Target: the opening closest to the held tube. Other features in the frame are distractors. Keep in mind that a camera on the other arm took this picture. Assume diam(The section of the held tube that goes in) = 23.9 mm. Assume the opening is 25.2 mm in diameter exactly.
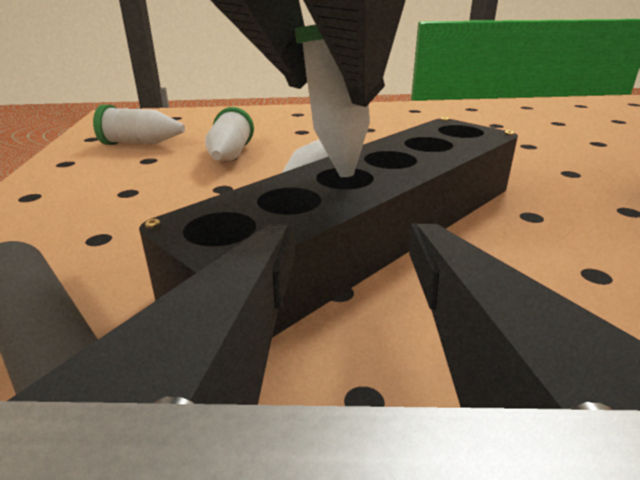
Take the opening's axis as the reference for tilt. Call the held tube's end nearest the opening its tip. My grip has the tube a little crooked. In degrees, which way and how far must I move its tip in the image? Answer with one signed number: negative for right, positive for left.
7°
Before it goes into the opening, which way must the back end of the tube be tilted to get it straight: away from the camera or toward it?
The back end must be tilted 7° toward the camera.
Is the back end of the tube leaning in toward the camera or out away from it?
away
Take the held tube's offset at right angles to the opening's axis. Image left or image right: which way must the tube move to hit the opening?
Image left
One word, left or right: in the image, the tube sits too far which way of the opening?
right
